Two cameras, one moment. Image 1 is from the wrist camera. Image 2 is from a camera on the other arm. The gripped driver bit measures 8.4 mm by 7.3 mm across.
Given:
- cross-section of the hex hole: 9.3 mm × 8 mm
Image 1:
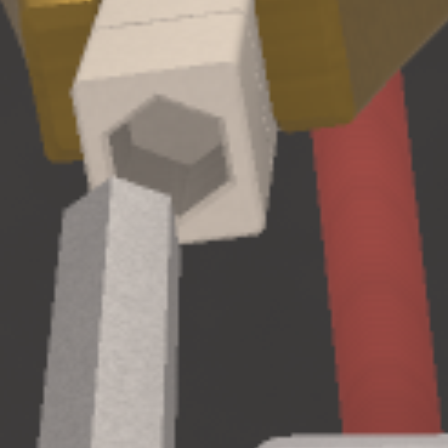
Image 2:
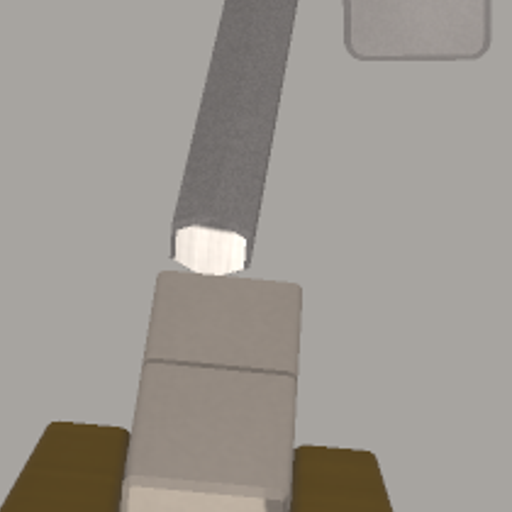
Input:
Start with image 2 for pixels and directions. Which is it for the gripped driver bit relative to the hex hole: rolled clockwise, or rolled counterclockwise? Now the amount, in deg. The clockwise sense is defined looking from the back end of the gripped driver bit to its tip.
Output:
Clockwise, 1°
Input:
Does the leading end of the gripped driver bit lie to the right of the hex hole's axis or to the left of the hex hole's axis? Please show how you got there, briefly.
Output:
Tip at [210, 249], hex hole at [224, 336]
Gap along the axis ≈ 11.6 mm
Pushed straight in, it lands at [199, 336]
Its miss has a component of 24.7 px left
Scale that way ≈ 11.9 px/mm
Offset = 24.7 / 11.9 = 2.1 mm
=> Left
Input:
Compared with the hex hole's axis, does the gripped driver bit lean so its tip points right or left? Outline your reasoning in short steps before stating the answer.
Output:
Tip at [210, 249]
30 mm back along its center line: [252, 48]
If it were straight, that would be at [233, 69]
The difference has a component of 16.2 px right
At about 9.69 px/mm, that's 16.2 / 9.69 = 1.7 mm
Its back end leans asin(1.7 / 30) = 3° that way, so its tip points left
=> Left
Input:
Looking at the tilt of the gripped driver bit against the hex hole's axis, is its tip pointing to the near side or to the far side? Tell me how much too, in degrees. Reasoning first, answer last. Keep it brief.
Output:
Tip at [210, 249]
30 mm back along its center line: [252, 48]
If it were straight, that would be at [233, 69]
The difference has a component of 23.1 px to the near side
At about 8.19 px/mm, that's 23.1 / 8.19 = 2.8 mm
Its back end leans asin(2.8 / 30) = 5° that way, so its tip points to the far side
=> Far side, 5°
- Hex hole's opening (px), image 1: [168, 160]
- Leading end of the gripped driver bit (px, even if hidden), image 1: [122, 227]
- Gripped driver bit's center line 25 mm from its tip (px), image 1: [108, 428]
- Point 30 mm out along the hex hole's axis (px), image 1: [124, 347]
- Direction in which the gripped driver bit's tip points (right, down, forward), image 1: [-0.05, -0.37, 0.93]
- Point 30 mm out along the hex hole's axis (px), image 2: [246, 133]
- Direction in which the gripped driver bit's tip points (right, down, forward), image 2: [-0.07, 0.54, -0.84]
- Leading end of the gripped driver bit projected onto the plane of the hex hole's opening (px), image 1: [139, 161]
